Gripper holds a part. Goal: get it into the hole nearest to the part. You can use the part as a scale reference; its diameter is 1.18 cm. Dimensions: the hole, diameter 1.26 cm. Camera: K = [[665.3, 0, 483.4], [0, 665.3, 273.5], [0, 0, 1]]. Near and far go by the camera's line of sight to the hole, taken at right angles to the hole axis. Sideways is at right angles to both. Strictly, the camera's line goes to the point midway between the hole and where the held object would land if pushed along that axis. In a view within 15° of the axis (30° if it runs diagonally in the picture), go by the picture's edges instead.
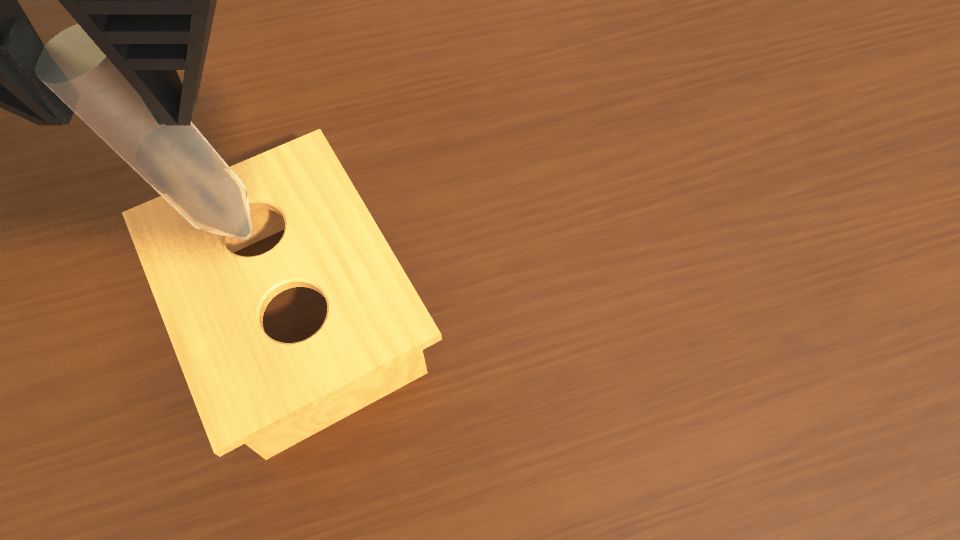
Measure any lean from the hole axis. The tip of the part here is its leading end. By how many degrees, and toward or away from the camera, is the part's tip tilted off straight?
7 degrees, toward the camera.

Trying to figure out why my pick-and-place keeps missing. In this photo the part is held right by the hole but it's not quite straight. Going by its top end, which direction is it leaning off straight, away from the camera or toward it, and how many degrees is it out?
Away from the camera, 7°

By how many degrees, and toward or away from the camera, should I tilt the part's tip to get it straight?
7 degrees, away from the camera.

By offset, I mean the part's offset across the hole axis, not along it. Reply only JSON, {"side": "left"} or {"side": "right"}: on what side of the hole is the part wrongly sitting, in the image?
{"side": "left"}

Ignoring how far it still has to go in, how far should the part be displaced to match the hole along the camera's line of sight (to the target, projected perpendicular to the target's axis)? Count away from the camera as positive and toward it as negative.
+1.0 mm

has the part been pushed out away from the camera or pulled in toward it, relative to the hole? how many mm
pulled in toward the camera, 1.0 mm

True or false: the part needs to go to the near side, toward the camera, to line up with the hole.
False

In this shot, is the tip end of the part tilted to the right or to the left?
It's tilted to the right.

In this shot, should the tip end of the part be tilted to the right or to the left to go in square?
It should be tilted to the left.
